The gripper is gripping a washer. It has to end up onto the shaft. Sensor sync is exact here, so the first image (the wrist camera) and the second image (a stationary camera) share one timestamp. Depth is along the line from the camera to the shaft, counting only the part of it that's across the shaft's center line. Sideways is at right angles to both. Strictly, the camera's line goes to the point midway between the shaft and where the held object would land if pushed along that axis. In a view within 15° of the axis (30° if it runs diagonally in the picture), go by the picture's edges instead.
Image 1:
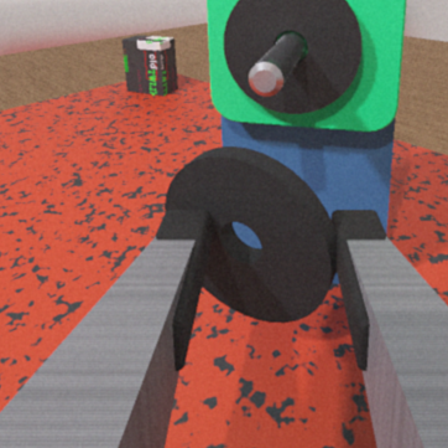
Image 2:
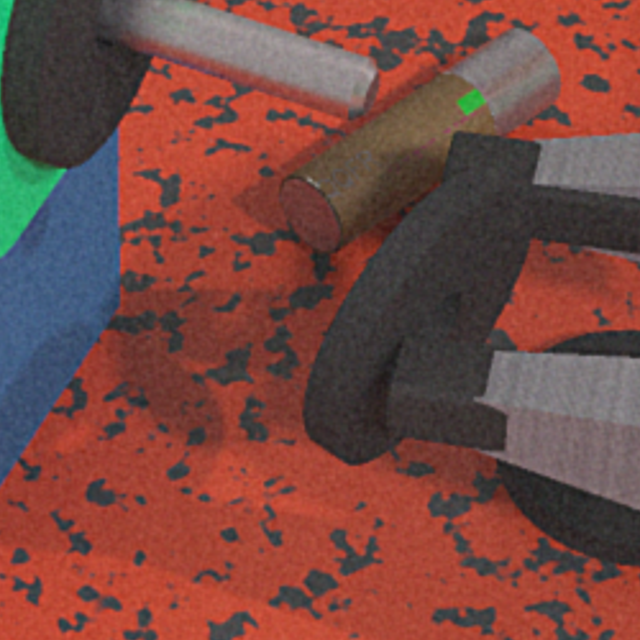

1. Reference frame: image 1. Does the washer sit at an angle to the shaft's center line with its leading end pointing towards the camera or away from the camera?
Towards
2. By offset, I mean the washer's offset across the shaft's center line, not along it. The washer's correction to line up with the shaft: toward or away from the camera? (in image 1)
Toward
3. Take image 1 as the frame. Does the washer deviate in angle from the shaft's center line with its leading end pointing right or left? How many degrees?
Right, 11.5°
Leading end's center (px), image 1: (252, 228)
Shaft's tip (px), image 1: (264, 81)
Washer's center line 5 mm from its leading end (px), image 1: (241, 242)
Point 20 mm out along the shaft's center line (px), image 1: (239, 113)
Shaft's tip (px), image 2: (372, 93)
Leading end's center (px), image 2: (403, 306)
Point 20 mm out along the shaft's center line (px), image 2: (529, 144)
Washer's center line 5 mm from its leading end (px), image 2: (434, 327)
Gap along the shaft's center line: 7.1 mm
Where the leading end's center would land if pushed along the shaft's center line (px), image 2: (351, 288)
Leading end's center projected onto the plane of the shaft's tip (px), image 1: (259, 211)
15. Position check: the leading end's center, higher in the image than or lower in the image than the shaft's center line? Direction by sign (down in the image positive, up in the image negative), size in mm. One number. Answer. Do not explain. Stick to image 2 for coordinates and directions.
23.5
